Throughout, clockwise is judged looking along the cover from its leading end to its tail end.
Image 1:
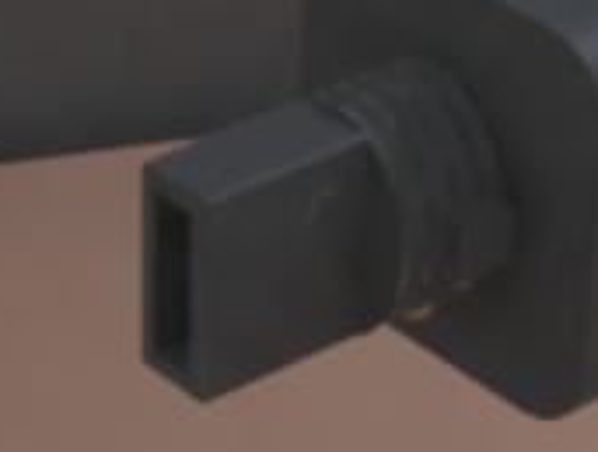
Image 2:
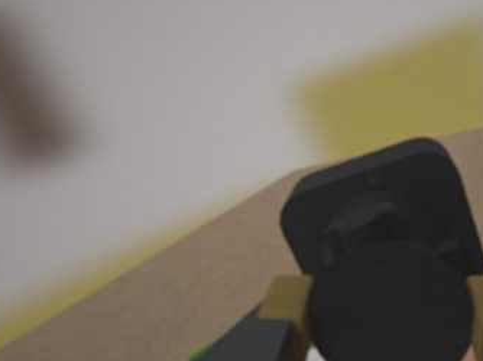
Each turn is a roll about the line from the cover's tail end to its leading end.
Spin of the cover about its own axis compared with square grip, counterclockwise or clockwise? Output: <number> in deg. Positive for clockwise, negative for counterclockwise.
20

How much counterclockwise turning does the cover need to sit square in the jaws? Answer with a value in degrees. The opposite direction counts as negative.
20
